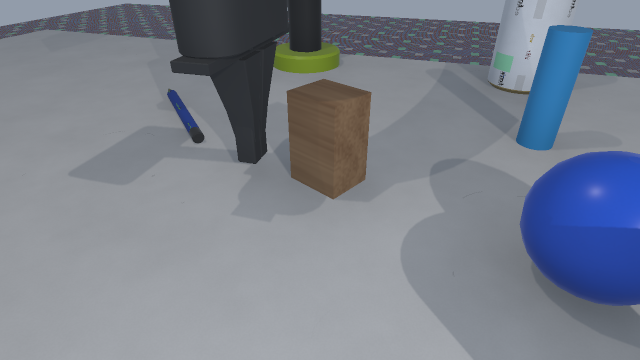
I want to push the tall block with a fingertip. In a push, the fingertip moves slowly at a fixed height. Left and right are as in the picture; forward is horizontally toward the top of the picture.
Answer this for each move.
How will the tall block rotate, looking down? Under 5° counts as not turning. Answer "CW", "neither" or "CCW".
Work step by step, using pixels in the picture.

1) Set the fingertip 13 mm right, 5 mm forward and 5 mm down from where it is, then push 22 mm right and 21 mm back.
Center of mass: (328, 137)
Path: (272, 159) to (301, 173)
Looking along the push, its line passes 14 mm right of the center of mass.
Pushing on the right turns it counterclockwise.
Answer: CCW
